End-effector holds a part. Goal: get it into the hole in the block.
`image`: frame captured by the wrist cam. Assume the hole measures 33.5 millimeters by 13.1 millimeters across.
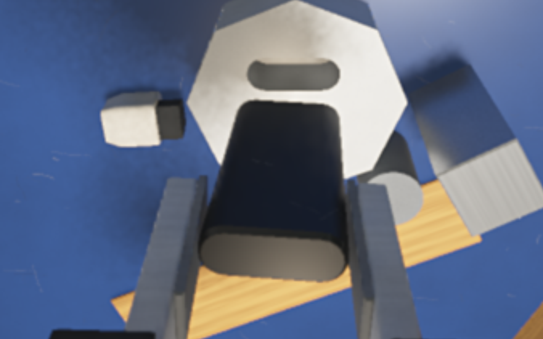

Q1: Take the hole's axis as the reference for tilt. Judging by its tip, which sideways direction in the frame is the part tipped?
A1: Right
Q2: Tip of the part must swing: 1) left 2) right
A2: 1
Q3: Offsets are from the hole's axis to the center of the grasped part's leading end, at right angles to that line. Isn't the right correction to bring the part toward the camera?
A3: Yes
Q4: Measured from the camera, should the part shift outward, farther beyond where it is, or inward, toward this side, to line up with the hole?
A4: Inward
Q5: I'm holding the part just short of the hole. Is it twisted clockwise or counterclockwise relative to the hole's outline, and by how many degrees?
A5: Clockwise, 2 degrees.
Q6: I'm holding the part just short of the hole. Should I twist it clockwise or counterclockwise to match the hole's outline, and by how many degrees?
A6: Counterclockwise, 2 degrees.
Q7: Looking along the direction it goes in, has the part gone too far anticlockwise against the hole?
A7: No
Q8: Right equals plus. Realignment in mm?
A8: 1.5 mm
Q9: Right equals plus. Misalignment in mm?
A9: -1.5 mm
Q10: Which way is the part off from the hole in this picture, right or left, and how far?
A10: Left, 1.5 mm
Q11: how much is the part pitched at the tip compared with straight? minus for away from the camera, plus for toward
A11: -4°
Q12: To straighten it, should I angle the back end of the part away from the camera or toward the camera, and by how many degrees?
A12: Away from the camera, 4 degrees
